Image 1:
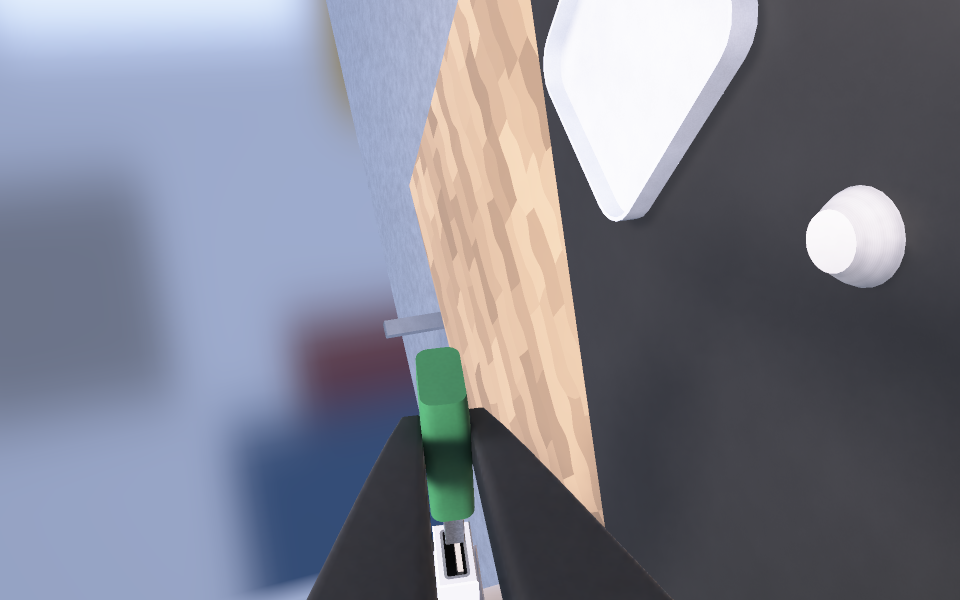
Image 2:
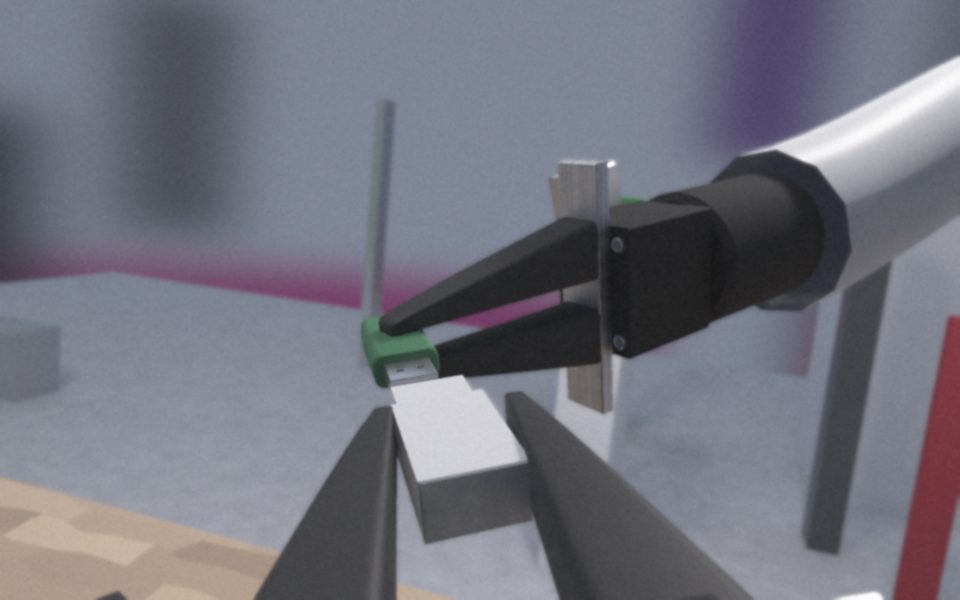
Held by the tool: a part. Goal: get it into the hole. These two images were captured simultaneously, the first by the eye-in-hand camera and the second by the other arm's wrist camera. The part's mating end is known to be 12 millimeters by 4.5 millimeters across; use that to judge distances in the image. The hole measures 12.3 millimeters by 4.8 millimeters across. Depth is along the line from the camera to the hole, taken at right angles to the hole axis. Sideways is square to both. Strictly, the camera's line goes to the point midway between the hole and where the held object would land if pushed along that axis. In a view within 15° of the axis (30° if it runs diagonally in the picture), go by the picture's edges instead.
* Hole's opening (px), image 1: [454, 552]
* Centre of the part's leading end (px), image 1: [452, 522]
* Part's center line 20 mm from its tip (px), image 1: [448, 465]
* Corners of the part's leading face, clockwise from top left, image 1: [440, 502], [459, 500], [465, 542], [445, 545]
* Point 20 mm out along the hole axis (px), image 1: [450, 501]
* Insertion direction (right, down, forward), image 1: [0.03, 0.79, 0.61]
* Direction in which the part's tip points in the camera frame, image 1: [0.03, 0.80, 0.60]
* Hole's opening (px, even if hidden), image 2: [428, 399]
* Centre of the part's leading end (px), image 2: [415, 385]
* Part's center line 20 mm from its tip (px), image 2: [402, 358]
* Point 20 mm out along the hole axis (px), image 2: [414, 369]
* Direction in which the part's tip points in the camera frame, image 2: [0.27, 0.26, -0.93]
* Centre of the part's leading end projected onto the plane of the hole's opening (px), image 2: [422, 401]
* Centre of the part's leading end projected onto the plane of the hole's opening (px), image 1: [454, 547]

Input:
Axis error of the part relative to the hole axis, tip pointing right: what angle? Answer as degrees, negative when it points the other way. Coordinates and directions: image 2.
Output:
+1
